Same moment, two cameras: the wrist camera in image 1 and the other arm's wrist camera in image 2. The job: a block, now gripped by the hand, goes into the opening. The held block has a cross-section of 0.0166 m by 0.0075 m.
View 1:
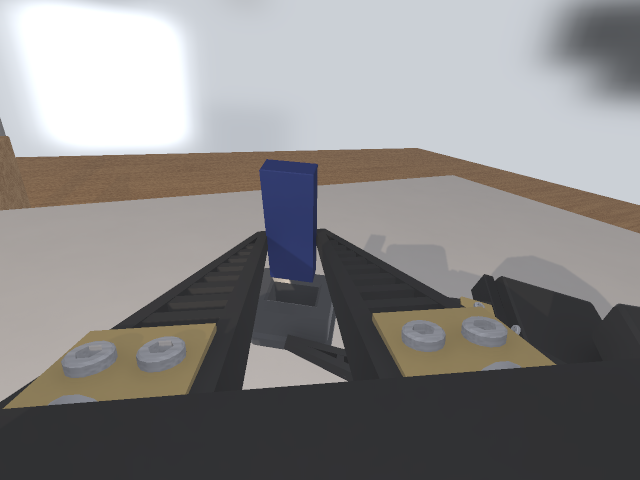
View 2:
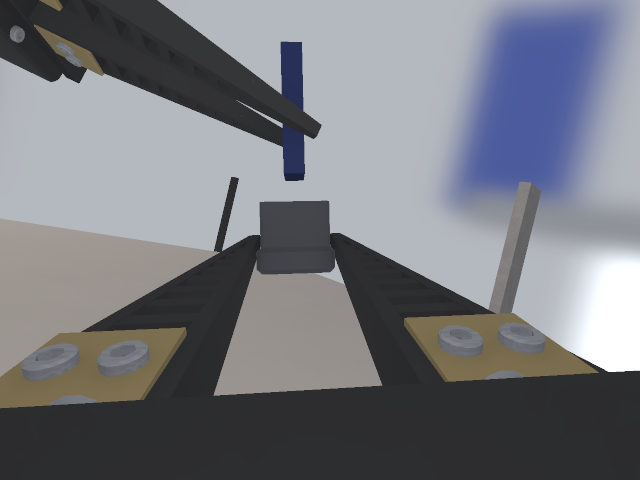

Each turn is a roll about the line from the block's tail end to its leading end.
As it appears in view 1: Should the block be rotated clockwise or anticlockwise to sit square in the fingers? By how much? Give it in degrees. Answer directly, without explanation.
Anticlockwise, 15 degrees
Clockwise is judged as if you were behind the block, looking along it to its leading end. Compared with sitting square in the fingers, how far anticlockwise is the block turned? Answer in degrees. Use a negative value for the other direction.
-15
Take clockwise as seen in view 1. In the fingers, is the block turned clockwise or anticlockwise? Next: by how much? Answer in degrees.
Clockwise, 15 degrees
